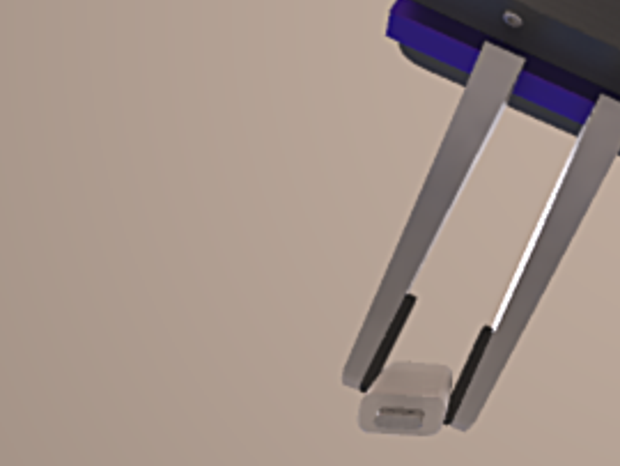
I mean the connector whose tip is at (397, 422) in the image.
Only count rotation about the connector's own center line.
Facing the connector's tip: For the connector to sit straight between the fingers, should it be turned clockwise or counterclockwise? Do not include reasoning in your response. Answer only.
Clockwise
